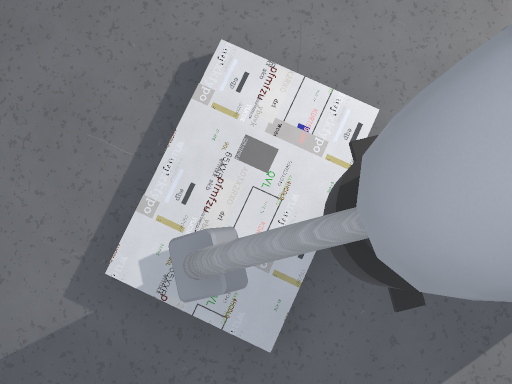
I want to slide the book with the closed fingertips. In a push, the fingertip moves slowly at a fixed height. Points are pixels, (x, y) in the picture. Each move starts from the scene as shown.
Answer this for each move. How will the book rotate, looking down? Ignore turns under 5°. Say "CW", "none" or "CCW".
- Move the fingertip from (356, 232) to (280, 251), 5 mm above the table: CW
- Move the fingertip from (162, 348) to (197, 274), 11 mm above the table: none
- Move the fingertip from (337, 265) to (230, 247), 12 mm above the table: CW
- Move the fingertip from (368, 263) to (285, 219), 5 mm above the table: none
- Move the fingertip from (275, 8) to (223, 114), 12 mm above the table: CCW
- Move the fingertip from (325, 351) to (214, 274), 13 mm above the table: CW
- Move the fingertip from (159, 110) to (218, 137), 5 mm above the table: CW
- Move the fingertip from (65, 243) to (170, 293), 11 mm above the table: CCW
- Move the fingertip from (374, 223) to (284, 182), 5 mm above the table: CCW
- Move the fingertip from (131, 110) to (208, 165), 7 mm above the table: none
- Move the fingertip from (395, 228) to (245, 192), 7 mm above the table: none
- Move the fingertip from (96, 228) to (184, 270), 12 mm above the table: CCW
